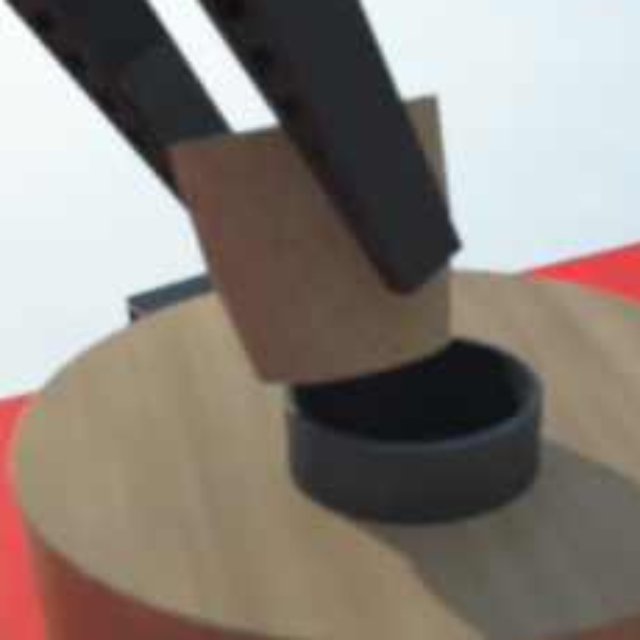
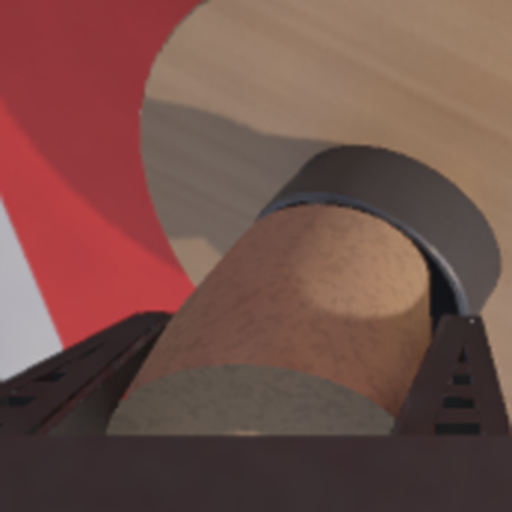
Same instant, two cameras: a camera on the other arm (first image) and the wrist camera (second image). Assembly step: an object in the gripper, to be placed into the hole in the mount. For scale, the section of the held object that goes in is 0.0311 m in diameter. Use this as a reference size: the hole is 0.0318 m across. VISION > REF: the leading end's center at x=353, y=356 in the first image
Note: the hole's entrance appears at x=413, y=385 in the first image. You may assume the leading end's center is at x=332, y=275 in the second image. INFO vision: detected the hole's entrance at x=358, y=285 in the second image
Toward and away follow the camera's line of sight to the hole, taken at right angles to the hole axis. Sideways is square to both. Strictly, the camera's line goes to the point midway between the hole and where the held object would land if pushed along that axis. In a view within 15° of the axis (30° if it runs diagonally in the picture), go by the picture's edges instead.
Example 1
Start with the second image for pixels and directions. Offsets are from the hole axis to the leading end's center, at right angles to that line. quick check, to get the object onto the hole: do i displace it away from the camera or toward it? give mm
away from the camera, 7.7 mm

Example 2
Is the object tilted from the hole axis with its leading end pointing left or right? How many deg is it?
14° left

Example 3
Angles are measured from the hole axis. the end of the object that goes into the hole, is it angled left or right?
left
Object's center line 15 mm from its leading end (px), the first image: x=327, y=236
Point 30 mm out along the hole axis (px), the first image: x=410, y=155
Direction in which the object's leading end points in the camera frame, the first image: [0.18, 0.91, 0.38]
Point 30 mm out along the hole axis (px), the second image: x=225, y=461
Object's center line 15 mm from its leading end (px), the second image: x=301, y=363
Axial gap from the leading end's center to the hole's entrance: 5.9 mm
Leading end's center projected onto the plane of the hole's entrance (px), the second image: x=356, y=245
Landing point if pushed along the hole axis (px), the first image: x=355, y=398

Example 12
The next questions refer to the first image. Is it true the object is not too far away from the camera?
Yes

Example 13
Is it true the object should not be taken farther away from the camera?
No
